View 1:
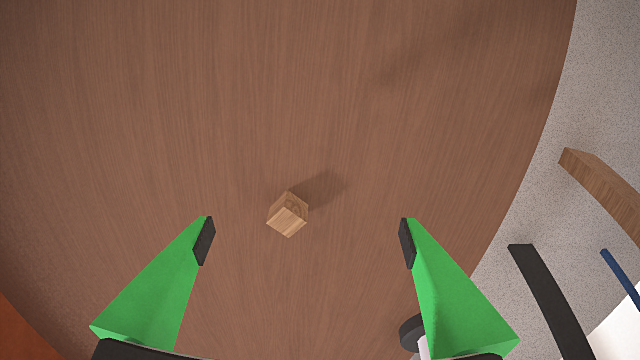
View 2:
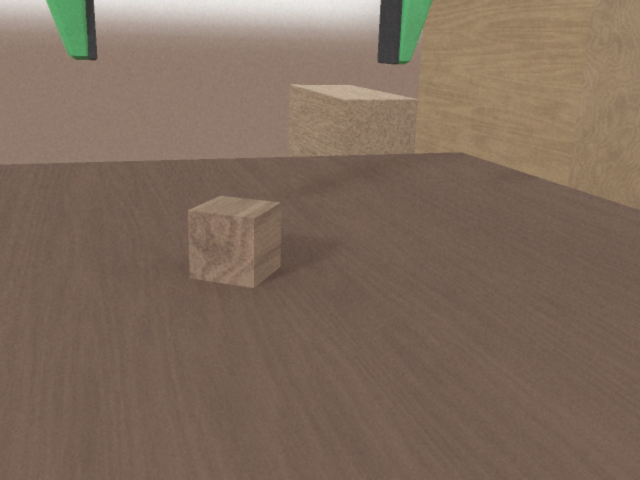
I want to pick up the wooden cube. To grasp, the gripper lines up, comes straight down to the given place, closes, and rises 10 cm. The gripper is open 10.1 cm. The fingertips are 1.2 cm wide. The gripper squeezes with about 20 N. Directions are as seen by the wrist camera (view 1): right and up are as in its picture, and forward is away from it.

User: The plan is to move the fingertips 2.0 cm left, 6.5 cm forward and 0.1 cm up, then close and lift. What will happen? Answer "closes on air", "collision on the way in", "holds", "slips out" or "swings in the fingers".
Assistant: holds

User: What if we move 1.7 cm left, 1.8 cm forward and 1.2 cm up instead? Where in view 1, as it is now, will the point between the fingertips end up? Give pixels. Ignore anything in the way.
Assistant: (277, 201)

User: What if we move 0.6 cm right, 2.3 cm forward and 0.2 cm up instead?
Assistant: (316, 216)

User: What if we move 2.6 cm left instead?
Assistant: (256, 224)
